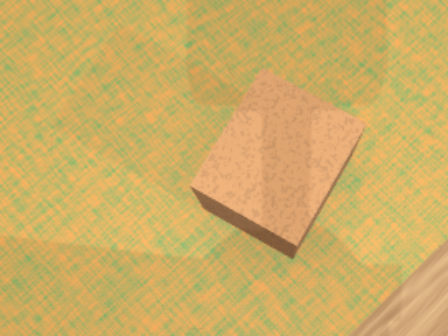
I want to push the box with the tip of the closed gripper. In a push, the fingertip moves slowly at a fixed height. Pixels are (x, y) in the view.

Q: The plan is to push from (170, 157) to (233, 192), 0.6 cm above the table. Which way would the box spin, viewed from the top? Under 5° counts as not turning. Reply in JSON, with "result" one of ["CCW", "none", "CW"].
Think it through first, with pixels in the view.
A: In the view, it goes mostly right.
The center of mass is at (278, 169). Projected to the push's height, it's at (278, 179).
The push's line passes below the center of mass.
Pushing right, below the center of mass, turns it counterclockwise.
Answer: {"result": "CCW"}
